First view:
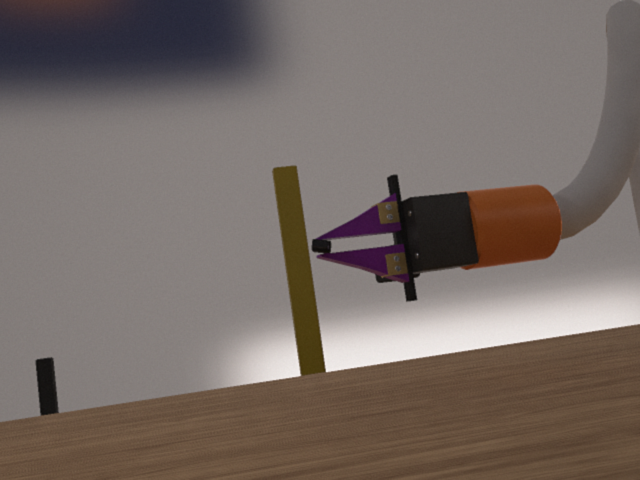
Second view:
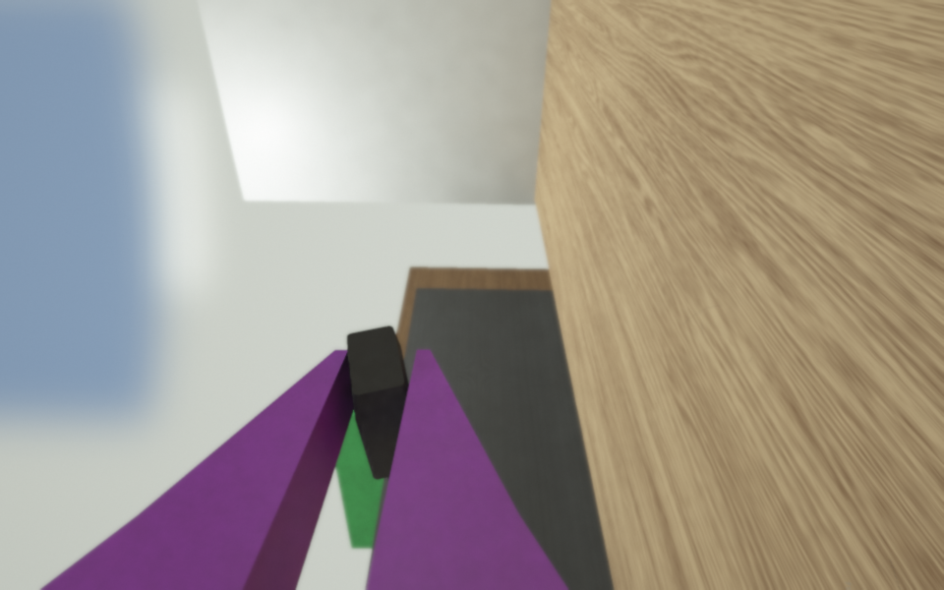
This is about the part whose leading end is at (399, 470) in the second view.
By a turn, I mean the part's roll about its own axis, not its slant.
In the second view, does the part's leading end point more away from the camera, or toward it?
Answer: Away
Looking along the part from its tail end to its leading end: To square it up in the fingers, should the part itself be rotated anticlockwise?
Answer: No
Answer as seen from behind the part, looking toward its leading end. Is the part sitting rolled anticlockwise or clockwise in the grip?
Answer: Anticlockwise
